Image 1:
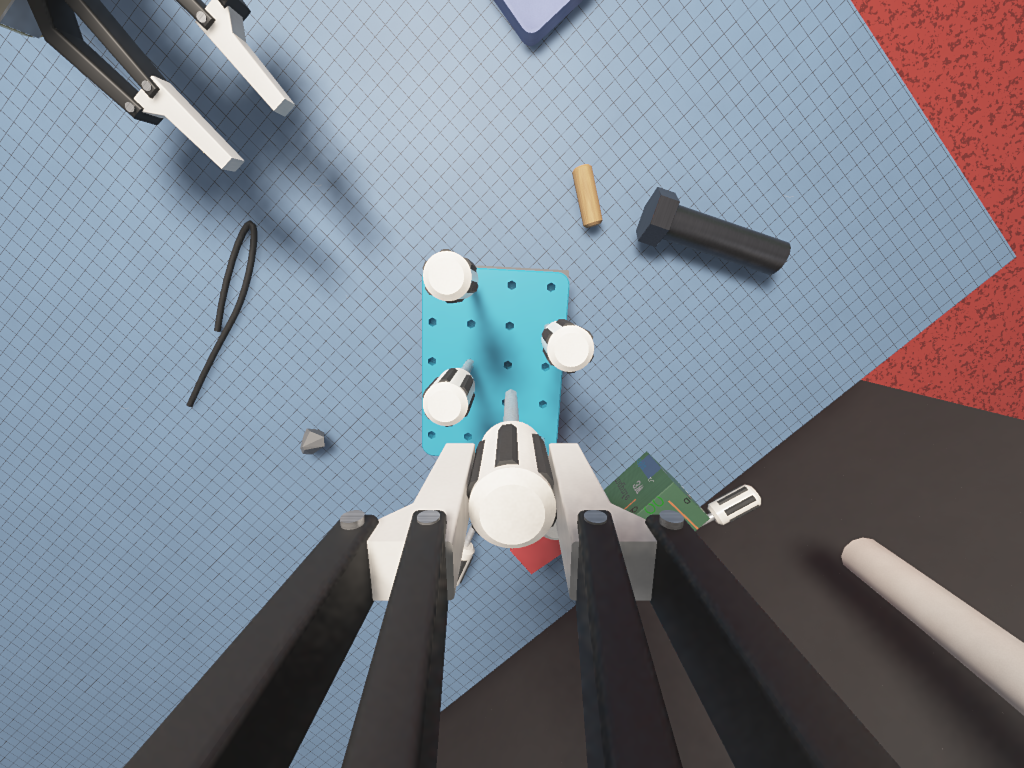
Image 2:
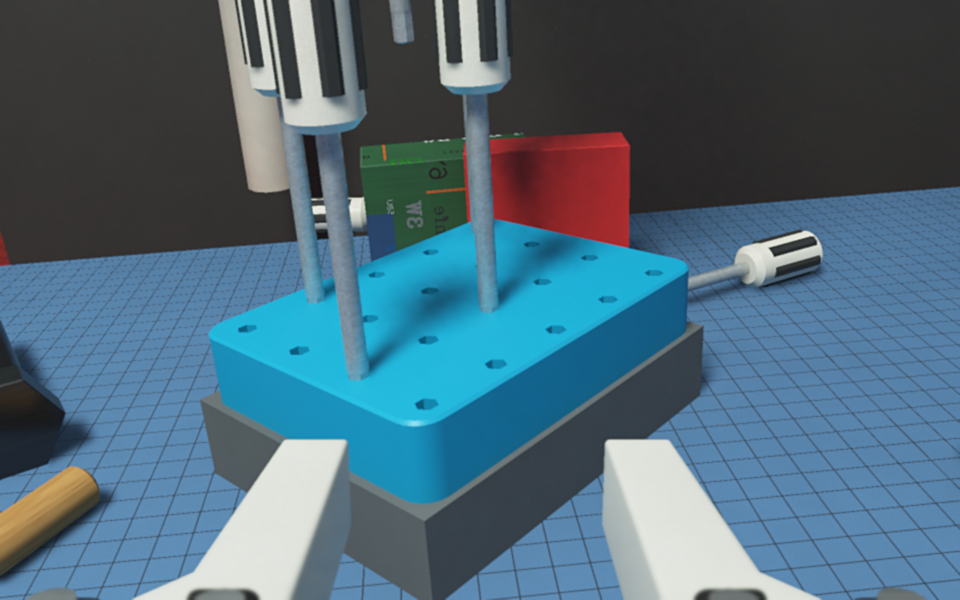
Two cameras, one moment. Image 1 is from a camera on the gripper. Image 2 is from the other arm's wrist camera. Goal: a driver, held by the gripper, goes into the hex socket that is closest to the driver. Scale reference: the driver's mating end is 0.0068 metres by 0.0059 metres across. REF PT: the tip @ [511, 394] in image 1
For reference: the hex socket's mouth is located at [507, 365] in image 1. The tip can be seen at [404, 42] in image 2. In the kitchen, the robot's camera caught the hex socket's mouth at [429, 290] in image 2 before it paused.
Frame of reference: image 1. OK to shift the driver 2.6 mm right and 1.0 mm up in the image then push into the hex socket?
No. That move goes the wrong way. Twist the driver 3 degrees clockwise, as seen from its back end. Shift the driver 2.6 mm left and 1.0 mm up in the image. Then push it straight in.
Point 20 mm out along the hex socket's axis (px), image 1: [507, 369]
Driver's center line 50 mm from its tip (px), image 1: [511, 420]
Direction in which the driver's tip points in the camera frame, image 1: [0.00, -0.20, 0.98]
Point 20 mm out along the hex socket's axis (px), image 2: [425, 239]
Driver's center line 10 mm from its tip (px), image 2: [401, 10]
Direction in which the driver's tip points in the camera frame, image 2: [0.08, 0.91, 0.41]
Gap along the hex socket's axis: 88.8 mm
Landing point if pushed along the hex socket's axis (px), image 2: [426, 288]
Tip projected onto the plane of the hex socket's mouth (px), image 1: [511, 366]

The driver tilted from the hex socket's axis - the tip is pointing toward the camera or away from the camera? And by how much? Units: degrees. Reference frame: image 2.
Away, 1 degree
